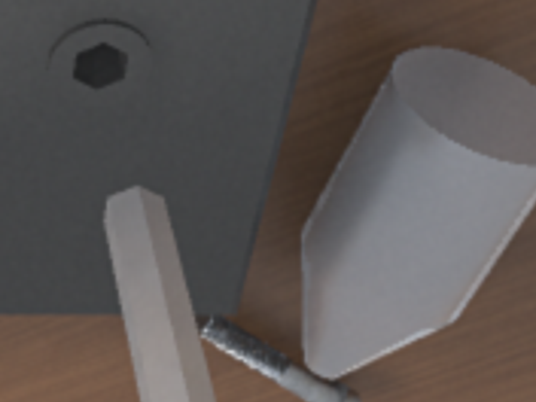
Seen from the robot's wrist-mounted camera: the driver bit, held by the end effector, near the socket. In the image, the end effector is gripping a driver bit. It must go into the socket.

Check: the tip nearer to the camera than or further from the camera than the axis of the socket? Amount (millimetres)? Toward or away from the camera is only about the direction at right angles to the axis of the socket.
0.0 mm
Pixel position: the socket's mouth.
(100, 66)
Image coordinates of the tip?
(133, 206)
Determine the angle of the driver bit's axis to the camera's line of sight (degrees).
45.0
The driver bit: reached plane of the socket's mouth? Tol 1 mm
no
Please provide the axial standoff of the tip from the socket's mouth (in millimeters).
27.3
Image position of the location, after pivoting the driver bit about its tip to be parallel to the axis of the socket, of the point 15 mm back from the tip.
(154, 300)
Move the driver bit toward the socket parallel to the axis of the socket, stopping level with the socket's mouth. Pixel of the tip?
(100, 66)
